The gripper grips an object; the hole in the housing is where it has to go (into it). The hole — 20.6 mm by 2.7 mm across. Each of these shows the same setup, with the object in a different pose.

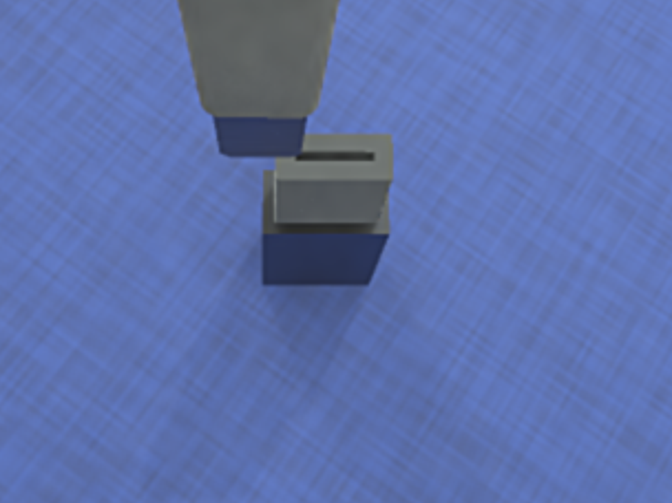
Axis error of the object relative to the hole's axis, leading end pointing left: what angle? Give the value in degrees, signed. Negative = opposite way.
+1
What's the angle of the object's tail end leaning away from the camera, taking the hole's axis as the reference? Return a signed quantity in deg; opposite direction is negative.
-7
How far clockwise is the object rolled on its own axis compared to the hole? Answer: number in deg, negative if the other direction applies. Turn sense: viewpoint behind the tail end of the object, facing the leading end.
0
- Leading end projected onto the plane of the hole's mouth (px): (260, 168)
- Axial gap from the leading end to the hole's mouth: 10.6 mm

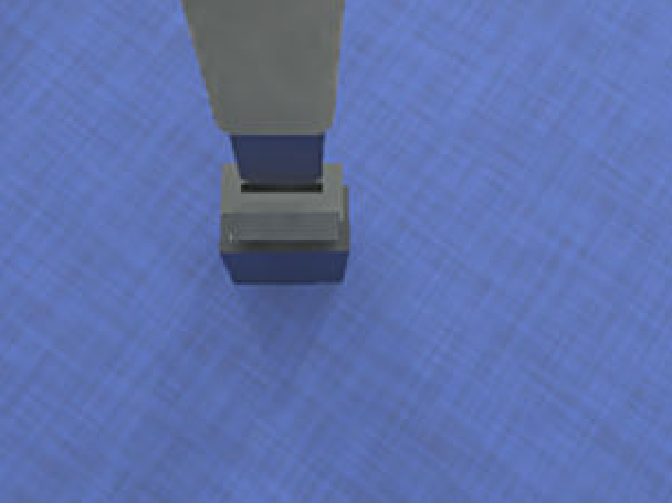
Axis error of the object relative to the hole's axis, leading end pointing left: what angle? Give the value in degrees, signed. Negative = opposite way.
0
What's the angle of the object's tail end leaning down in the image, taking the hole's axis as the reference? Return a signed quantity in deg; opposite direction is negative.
0
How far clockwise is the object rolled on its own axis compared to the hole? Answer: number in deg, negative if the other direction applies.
0
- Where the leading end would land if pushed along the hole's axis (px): (282, 187)
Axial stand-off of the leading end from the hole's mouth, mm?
Can't tell exactly from nearly end-on: about 0 to 18 mm. A look from the side would settle it.

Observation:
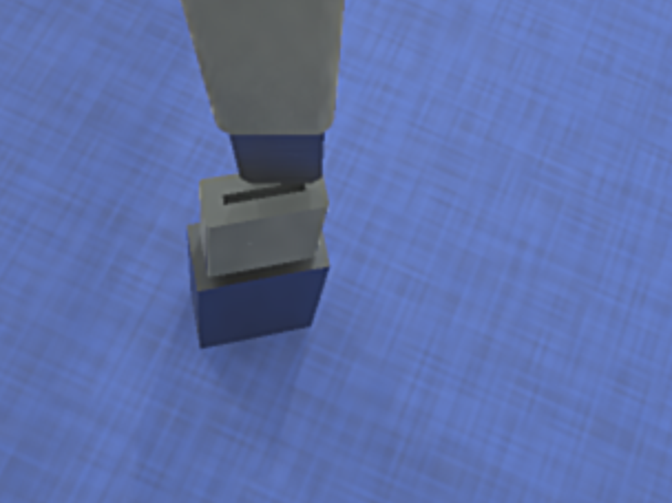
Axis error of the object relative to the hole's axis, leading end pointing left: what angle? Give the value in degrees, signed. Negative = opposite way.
-3
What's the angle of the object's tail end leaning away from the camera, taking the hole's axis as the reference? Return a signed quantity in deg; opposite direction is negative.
-9
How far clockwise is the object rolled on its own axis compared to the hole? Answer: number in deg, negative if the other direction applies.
+11
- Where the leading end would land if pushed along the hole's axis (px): (281, 183)
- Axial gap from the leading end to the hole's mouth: 1.3 mm

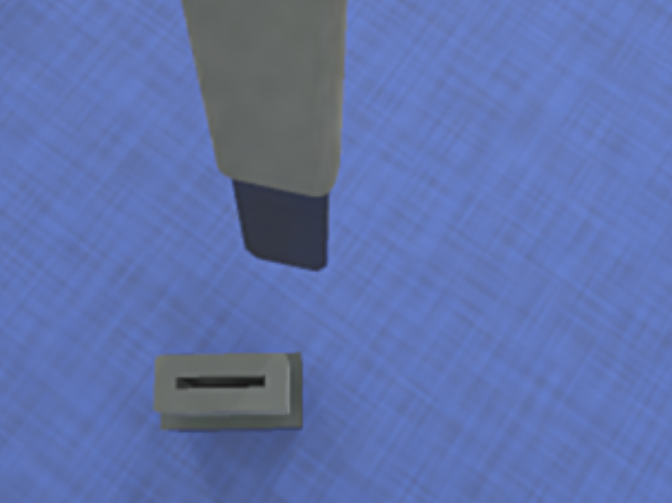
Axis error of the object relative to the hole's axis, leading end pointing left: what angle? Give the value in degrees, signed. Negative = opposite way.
-1
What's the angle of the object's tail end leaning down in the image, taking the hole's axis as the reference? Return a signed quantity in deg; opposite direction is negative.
-8
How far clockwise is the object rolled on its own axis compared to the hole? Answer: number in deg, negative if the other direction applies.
+13
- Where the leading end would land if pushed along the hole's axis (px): (287, 264)
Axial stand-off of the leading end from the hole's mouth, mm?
Can't tell exactly from nearly end-on: about 0 to 12 mm. A look from the side would settle it.

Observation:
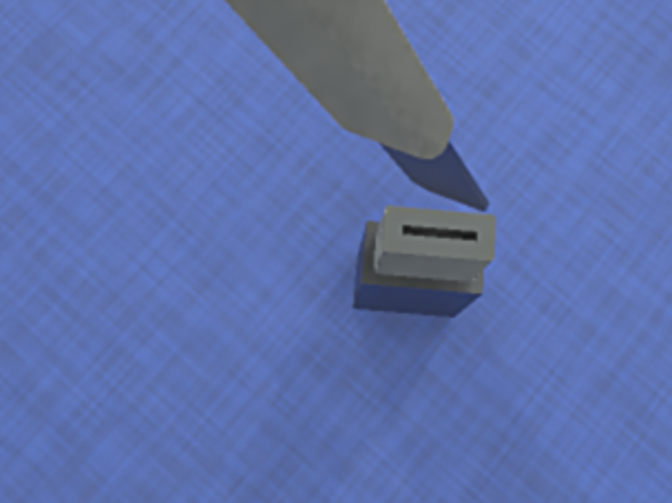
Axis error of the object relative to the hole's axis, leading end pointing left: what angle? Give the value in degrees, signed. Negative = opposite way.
-17
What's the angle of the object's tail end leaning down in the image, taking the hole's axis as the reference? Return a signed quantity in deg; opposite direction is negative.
-2
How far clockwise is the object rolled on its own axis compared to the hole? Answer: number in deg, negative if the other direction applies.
+19
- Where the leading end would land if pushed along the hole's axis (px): (440, 225)
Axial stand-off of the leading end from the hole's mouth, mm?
Can't tell exactly from nearly end-on: about 14 to 47 mm. A look from the side would settle it.

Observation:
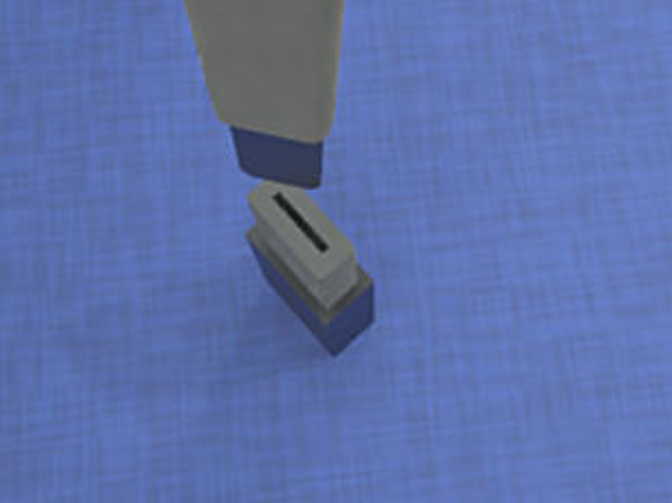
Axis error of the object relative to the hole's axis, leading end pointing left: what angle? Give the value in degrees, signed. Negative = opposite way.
+3
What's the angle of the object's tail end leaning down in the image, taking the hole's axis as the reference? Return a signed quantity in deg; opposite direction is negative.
+4
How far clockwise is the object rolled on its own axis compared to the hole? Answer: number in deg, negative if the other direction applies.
-36
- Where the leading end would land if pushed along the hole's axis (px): (288, 206)
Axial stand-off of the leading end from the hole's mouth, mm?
Can't tell exactly from nearly end-on: about 3 to 35 mm. A look from the side would settle it.

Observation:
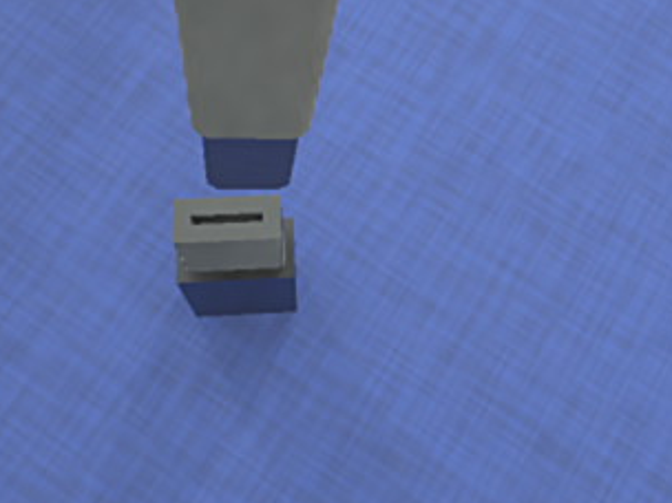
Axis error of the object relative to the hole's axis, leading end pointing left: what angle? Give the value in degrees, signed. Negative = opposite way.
+3
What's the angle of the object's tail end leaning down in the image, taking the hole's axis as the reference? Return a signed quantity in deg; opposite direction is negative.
+2
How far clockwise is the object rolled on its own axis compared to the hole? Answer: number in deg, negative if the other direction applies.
+2
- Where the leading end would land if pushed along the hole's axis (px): (255, 228)
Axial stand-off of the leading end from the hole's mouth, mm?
Can't tell exactly from nearly end-on: about 24 to 59 mm. A look from the side would settle it.
